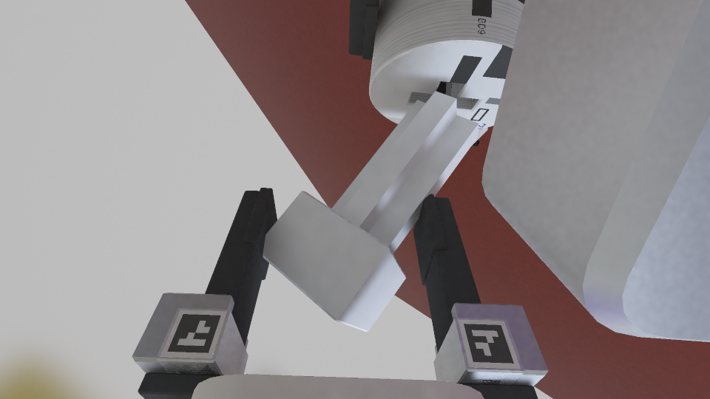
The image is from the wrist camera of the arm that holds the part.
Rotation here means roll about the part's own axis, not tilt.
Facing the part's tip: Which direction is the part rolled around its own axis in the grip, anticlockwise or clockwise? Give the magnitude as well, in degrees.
22° clockwise
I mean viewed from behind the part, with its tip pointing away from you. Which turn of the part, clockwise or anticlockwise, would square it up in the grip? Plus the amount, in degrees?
22° clockwise
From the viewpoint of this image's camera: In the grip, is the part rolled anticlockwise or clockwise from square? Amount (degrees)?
22° anticlockwise
